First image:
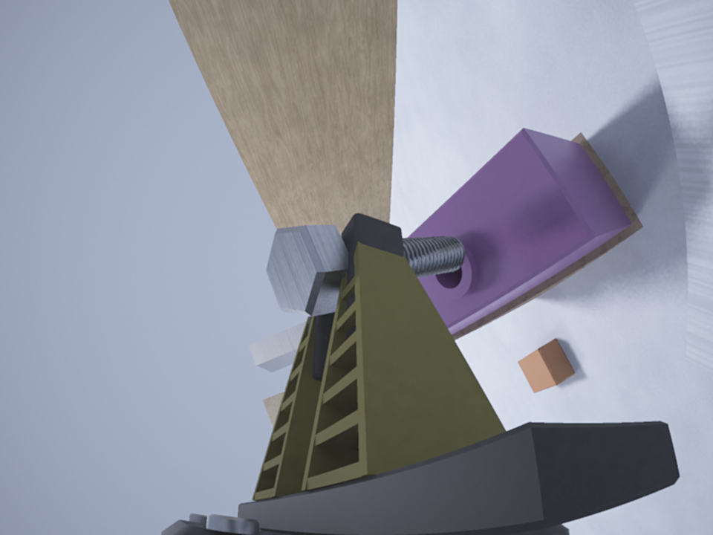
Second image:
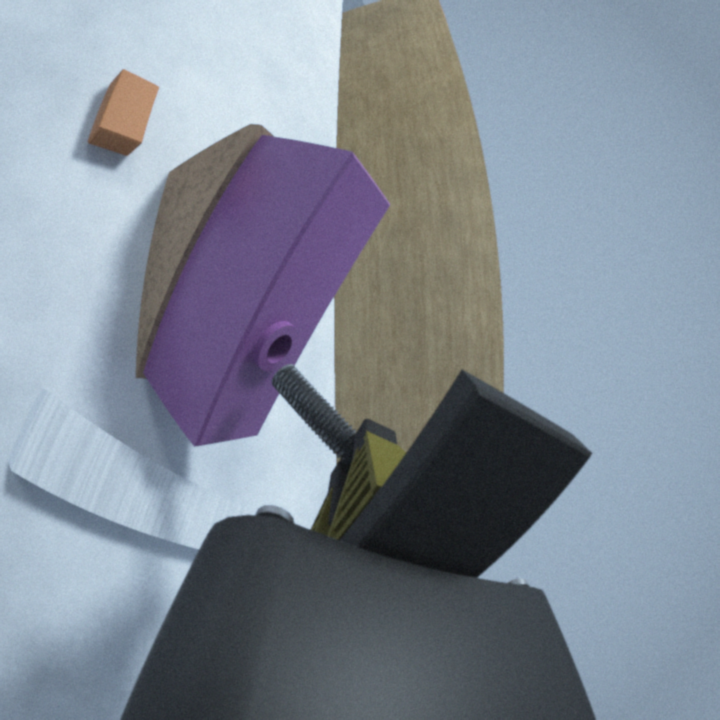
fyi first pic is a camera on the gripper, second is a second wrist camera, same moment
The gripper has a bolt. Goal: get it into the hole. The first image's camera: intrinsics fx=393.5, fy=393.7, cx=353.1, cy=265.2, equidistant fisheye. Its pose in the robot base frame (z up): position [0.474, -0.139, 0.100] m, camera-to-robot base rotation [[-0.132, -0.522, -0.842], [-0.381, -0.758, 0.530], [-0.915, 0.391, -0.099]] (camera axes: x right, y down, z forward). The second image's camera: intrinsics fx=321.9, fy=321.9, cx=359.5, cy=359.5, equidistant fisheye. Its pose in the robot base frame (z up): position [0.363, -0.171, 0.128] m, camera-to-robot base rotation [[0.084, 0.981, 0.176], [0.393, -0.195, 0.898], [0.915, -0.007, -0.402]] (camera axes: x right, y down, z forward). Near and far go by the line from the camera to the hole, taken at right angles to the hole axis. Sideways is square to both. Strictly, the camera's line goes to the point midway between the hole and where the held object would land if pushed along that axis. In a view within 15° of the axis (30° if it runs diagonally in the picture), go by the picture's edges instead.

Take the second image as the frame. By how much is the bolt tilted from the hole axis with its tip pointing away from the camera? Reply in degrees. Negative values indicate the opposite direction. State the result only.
-4
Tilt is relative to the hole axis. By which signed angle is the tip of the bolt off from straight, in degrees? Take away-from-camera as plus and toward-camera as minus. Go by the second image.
-4°
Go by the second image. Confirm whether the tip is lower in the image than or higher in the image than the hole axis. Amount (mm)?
Lower, 5.7 mm
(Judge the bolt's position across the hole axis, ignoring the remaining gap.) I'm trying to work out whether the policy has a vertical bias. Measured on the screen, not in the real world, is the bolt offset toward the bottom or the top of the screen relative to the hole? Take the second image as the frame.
Bottom
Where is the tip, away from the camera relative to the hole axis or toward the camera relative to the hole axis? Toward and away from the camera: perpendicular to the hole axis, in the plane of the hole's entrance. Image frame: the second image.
Away
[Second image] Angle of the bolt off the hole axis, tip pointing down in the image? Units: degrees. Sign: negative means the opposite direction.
-7
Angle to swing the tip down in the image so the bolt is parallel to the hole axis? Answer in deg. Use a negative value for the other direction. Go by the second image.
7
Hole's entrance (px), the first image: x=447, y=271
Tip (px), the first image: x=450, y=253
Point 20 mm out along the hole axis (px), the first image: x=399, y=284
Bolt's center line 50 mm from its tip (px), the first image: x=301, y=269
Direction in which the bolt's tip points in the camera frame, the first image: [0.72, -0.08, 0.69]
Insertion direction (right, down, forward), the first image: [0.79, -0.16, 0.60]
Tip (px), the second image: x=282, y=374
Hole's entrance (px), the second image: x=279, y=349
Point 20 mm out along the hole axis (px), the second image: x=324, y=385
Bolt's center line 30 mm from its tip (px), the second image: x=345, y=443
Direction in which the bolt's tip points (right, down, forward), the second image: [-0.69, -0.65, 0.33]
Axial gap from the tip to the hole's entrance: 4.1 mm
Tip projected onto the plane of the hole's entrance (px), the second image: x=274, y=367
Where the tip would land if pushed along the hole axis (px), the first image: x=459, y=251
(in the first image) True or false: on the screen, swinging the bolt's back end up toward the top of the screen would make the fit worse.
True
